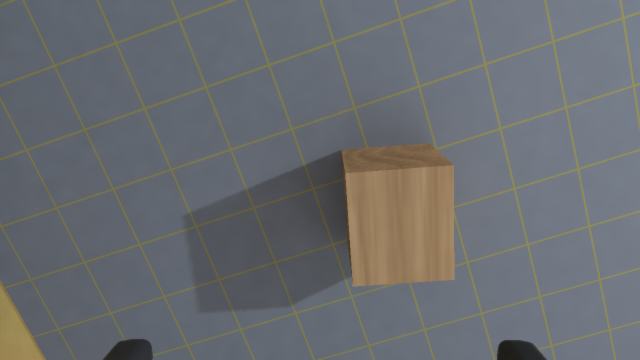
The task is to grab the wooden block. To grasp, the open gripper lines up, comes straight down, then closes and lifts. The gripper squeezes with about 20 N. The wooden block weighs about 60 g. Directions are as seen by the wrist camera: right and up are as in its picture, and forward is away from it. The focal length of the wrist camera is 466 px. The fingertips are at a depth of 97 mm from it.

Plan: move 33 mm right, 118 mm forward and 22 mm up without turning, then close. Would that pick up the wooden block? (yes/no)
yes

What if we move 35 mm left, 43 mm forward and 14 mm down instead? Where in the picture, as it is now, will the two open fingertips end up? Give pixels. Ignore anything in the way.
(86, 346) and (325, 347)

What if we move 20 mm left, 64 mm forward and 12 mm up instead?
(162, 247) and (369, 247)

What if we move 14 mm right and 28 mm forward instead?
(242, 313) and (511, 313)

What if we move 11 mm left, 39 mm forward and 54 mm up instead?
(162, 119) and (408, 118)
